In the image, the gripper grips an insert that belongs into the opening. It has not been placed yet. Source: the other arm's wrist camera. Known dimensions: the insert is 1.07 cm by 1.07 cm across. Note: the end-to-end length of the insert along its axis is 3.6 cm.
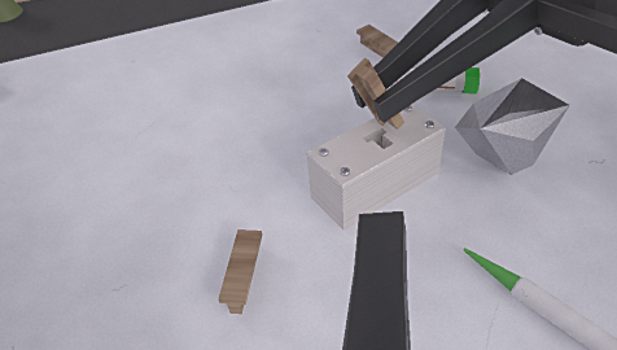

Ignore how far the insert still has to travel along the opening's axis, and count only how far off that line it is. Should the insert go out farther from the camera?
No
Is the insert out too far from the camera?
Yes
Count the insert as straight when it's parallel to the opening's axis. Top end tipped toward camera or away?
toward
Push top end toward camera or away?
away
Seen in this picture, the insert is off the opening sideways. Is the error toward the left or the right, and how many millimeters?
Toward the right, 6 mm
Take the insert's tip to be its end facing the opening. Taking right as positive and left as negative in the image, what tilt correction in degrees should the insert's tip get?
-23°
